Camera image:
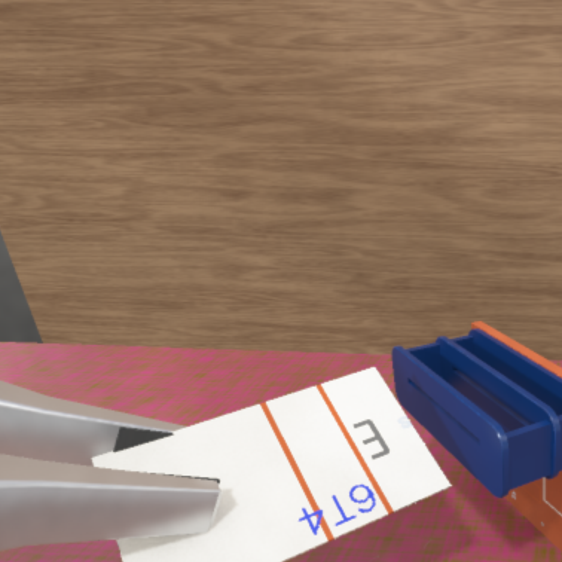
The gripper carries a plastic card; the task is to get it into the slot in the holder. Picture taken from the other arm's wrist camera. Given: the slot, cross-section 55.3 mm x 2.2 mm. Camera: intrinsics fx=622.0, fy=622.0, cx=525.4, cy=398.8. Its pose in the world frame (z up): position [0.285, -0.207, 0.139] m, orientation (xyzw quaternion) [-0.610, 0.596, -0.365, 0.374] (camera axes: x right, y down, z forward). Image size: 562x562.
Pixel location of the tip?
x=410, y=423
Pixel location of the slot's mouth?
x=440, y=408
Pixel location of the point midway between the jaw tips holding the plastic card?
x=205, y=477
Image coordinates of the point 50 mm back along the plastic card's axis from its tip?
x=255, y=482
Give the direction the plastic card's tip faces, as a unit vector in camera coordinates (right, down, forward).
[0.82, -0.32, 0.48]
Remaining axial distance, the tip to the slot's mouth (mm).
13 mm
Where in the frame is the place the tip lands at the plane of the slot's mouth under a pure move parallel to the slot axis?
x=447, y=412
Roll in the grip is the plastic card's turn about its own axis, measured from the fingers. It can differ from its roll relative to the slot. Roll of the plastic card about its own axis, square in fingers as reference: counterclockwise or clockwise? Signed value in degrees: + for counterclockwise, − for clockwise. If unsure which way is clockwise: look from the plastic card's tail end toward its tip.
-25
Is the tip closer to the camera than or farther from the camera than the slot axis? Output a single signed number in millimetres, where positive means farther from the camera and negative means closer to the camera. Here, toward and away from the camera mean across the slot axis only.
-5
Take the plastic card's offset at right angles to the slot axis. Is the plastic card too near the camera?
Yes
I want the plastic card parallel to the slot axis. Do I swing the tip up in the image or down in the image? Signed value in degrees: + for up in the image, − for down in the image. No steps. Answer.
-4
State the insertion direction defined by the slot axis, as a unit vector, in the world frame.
[0.57, -0.82, 0.00]
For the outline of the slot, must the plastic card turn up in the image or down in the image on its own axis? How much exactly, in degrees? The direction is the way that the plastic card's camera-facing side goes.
up, 25 degrees
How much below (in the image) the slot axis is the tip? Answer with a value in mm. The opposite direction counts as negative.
+2
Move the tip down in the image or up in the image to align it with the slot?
up
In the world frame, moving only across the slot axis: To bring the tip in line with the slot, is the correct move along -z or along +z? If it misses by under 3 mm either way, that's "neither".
neither
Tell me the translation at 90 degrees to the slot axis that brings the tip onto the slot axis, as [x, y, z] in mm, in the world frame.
[4.3, 3.0, -0.7]
